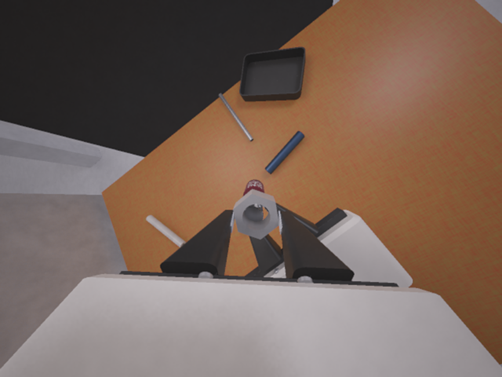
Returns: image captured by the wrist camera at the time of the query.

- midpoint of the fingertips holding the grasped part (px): [256, 213]
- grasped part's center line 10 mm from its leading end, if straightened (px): [256, 214]
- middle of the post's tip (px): [252, 217]
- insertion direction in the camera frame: [0.04, -0.19, 0.98]
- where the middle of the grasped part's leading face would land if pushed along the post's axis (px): [256, 209]
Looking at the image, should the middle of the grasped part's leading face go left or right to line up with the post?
left
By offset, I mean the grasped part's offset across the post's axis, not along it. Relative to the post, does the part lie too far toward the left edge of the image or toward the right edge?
It lies too far toward the right edge.
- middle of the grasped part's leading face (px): [256, 209]
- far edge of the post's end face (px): [251, 227]
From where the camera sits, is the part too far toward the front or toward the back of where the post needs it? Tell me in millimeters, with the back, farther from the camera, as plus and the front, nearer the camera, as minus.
-5.9 mm
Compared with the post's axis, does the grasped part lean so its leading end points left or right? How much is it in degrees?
0 deg
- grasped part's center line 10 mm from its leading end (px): [256, 215]
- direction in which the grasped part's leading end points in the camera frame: [0.03, -0.21, 0.98]
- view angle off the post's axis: 21 deg
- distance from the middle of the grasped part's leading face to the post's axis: 6.4 mm
